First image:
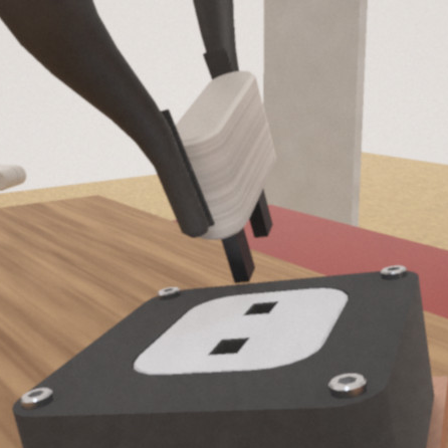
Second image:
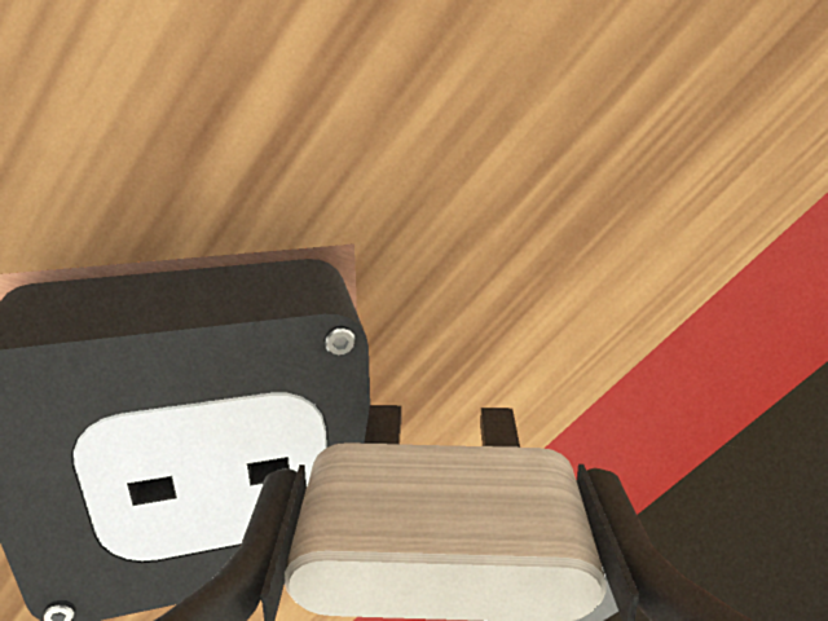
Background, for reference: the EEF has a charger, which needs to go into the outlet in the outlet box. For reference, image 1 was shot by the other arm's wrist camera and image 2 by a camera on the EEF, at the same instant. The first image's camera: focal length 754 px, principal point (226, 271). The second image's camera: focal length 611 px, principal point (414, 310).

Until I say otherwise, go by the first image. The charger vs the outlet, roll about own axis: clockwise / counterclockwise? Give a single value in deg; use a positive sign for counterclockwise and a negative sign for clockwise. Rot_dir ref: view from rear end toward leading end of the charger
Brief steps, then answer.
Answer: Across its leading end, its midline runs from (247, 254) to (262, 253)
Matched to the outlet, that would run from (247, 254) to (262, 253)
So it's rolled about 0°
Answer: 0

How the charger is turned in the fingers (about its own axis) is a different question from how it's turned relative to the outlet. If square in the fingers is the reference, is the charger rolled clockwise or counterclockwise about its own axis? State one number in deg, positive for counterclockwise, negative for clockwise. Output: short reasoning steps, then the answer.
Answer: Across its leading end, its midline runs from (247, 254) to (262, 253)
Square in the fingers, that would run from (247, 254) to (262, 252)
So it's rolled about 1° clockwise
Answer: -1

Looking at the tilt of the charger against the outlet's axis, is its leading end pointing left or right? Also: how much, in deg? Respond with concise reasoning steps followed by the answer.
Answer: Leading end at (255, 253)
30 mm back along its center line: (225, 148)
If it were straight, that would be at (234, 138)
The difference has a component of 10.7 px left
At about 4.07 px/mm, that's 10.7 / 4.07 = 2.6 mm
Its rear end leans asin(2.6 / 30) = 5° that way, so its leading end points right
Answer: Right, 5°

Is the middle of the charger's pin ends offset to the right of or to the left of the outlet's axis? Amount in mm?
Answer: Right, 5.0 mm

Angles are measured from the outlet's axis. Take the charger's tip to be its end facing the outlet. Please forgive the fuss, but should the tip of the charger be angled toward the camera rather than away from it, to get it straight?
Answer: Yes

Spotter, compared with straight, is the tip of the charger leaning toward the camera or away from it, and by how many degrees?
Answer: Away from the camera, 16°

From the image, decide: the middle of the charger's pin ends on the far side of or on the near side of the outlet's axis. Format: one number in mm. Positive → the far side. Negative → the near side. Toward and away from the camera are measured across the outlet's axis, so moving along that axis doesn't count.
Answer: 46.6
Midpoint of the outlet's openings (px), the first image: (246, 326)
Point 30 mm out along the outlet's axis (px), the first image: (218, 179)
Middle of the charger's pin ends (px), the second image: (440, 412)
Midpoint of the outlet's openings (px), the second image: (212, 480)
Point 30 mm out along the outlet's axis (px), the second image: (206, 612)
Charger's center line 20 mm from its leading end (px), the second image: (442, 483)
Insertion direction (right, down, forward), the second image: [-0.26, -0.43, 0.86]
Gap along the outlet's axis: 4.1 mm
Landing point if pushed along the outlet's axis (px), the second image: (435, 401)
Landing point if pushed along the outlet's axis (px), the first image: (257, 268)

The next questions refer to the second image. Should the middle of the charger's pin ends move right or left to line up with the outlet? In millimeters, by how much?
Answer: Left, 46.5 mm

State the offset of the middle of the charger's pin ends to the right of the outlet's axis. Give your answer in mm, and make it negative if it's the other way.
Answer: 46.5
